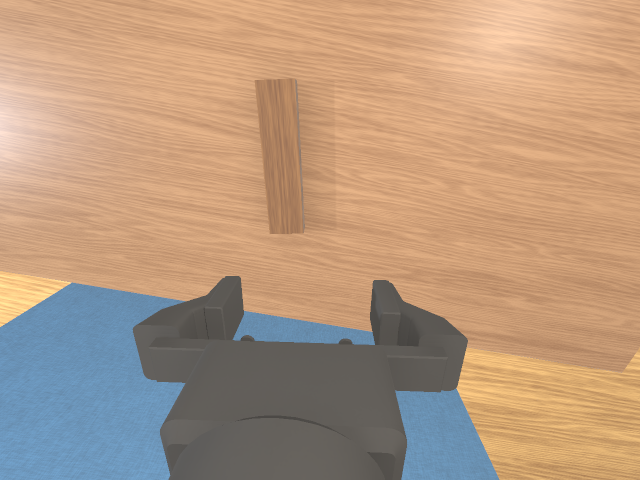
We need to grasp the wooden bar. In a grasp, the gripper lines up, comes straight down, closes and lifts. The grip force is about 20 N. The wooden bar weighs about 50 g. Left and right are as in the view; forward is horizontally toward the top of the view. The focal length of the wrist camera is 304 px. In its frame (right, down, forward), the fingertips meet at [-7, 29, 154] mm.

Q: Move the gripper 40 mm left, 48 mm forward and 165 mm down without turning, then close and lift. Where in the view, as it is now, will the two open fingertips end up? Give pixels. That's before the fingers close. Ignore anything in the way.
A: [242, 159] and [310, 161]

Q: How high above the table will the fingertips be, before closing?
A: 5 mm

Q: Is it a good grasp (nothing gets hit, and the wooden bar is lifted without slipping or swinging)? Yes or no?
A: Yes
